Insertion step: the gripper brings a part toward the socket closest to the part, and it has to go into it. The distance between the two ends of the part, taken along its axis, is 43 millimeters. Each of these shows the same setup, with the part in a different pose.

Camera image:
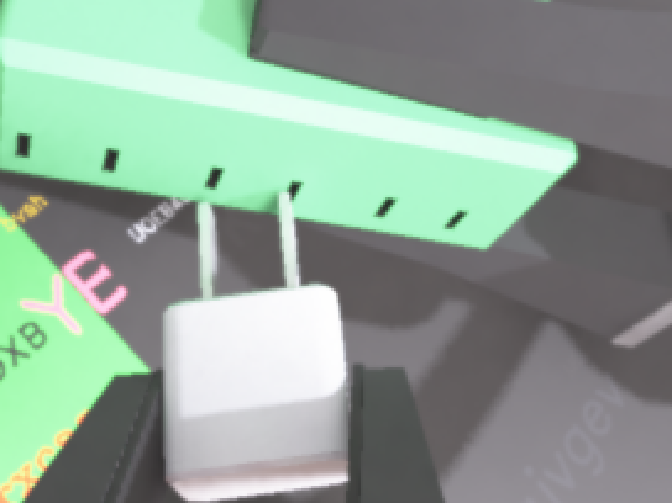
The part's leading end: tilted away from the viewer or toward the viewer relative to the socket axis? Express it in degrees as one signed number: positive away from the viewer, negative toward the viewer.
-1
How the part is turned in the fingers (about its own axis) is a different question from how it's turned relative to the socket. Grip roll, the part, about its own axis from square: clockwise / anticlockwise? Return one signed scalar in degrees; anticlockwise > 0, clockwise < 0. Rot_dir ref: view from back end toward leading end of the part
0
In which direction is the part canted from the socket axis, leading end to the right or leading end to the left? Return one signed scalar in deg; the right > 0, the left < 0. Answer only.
-7
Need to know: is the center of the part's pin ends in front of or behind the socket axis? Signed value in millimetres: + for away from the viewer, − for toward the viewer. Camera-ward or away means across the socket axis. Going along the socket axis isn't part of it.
4.6
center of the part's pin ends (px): [246, 204]
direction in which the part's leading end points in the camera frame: [-0.12, -0.85, 0.52]

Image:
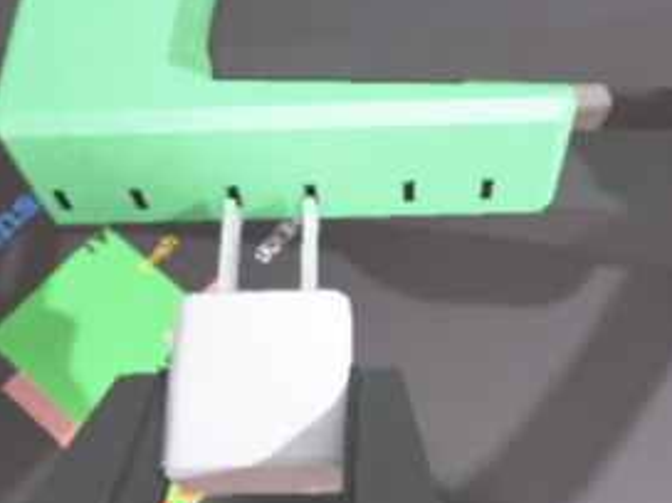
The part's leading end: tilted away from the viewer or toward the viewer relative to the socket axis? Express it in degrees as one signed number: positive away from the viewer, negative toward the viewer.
0
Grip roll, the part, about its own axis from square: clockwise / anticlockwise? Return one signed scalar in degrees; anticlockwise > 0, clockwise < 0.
0
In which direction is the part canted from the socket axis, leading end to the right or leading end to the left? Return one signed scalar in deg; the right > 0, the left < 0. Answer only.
0
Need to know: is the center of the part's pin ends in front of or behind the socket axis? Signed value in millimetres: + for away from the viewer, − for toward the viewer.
0.0
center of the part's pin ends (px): [272, 206]
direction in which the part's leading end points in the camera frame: [0.00, -0.83, 0.55]
